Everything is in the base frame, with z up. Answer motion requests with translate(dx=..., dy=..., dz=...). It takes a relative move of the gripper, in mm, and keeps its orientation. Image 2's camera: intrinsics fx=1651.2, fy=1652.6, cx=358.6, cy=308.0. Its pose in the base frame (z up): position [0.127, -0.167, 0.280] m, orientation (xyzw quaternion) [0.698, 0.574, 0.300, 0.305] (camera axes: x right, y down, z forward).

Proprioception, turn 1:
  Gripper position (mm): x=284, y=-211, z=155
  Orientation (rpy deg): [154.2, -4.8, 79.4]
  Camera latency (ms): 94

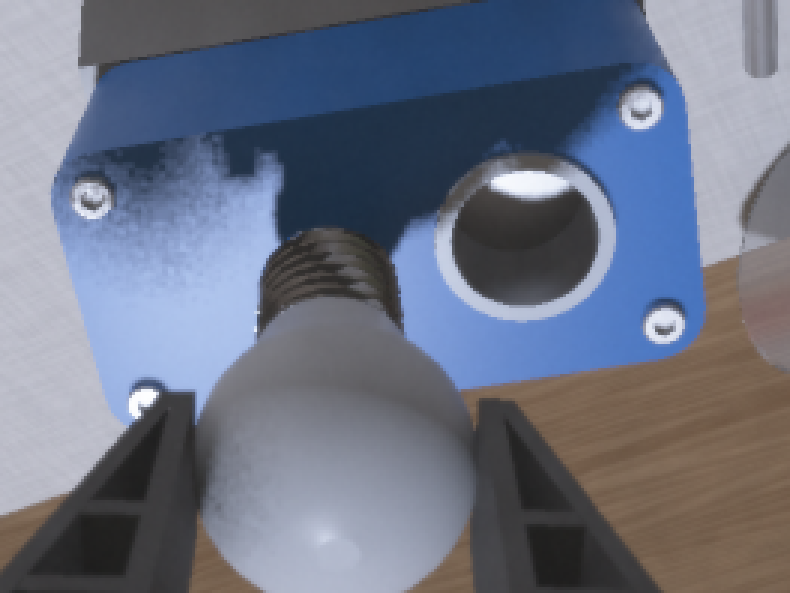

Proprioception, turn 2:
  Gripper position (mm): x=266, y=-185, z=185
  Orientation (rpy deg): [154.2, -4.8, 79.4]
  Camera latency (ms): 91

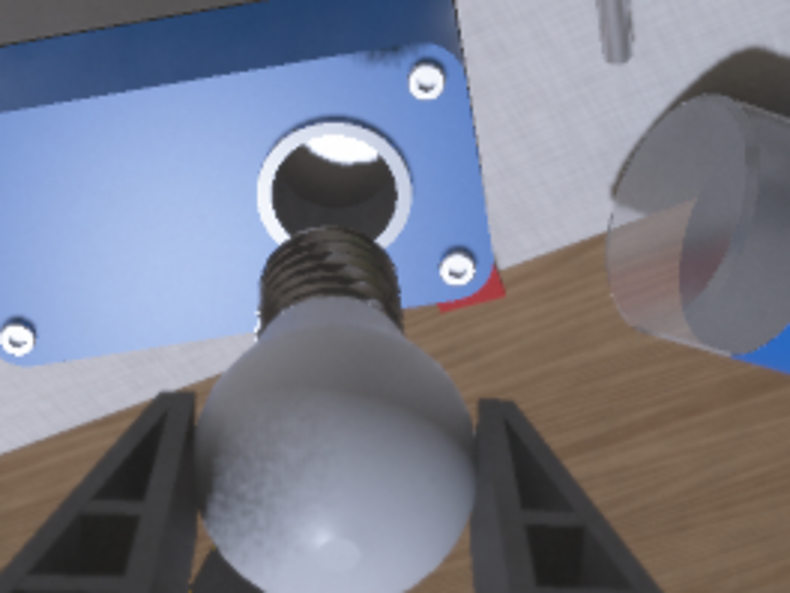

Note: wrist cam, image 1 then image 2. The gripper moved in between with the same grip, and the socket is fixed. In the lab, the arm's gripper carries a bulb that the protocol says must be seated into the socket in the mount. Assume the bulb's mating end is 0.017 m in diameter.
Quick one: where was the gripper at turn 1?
x=284, y=-211, z=155
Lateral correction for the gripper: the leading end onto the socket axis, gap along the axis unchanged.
translate(dx=6, dy=-1, dz=3)
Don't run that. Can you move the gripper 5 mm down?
translate(dx=0, dy=0, dz=-5)
